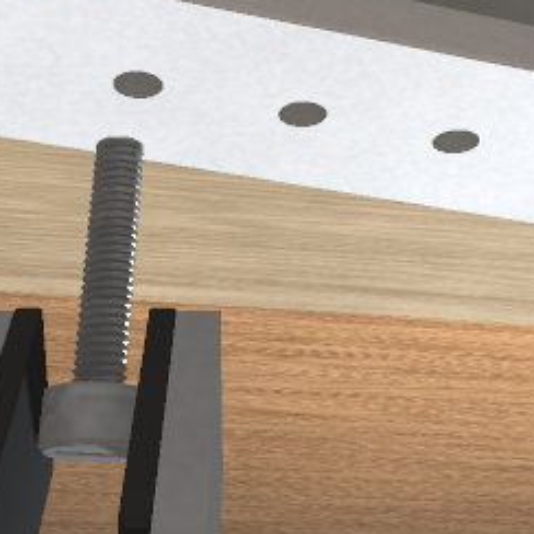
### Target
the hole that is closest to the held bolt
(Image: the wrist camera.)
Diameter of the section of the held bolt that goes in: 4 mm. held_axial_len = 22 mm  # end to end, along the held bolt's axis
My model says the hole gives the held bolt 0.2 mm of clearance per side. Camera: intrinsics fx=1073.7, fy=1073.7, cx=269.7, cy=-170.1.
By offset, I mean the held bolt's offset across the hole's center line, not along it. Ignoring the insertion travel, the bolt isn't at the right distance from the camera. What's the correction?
Move it farther from the camera.
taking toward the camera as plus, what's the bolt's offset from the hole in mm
+3 mm
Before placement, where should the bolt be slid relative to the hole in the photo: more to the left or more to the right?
It should be slid more to the right.
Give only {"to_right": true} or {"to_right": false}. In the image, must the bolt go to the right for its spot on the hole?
{"to_right": true}
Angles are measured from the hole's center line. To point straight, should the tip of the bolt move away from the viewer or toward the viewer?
away
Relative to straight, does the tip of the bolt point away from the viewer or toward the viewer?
toward
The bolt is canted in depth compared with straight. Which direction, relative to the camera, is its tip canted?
Toward the camera
